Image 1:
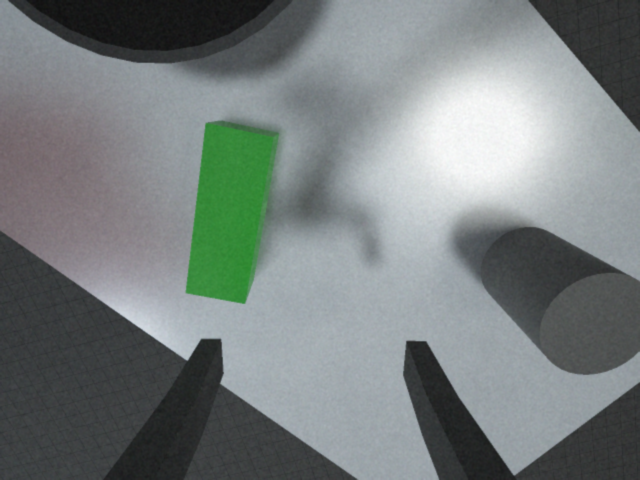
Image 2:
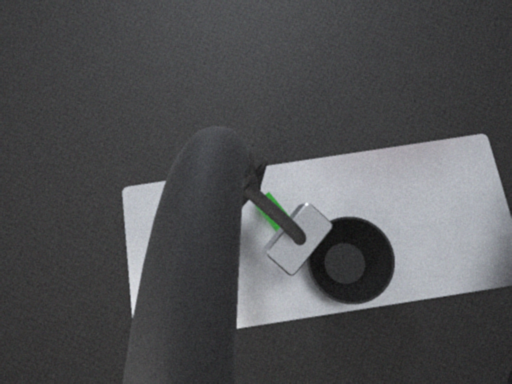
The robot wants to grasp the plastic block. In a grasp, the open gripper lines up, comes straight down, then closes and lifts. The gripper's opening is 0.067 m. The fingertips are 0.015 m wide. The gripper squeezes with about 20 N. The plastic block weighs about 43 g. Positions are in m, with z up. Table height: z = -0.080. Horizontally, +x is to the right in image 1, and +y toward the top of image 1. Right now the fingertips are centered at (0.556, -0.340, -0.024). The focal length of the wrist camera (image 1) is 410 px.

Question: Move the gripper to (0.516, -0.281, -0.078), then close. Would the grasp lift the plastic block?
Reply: Yes

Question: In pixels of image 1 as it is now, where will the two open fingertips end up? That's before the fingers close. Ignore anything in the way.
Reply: (149, 171) and (299, 174)

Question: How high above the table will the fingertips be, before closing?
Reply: 0.002 m

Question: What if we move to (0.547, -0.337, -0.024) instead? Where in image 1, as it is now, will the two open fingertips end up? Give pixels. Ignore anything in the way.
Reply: (199, 348) and (382, 350)

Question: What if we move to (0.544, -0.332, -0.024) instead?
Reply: (188, 337) and (373, 339)
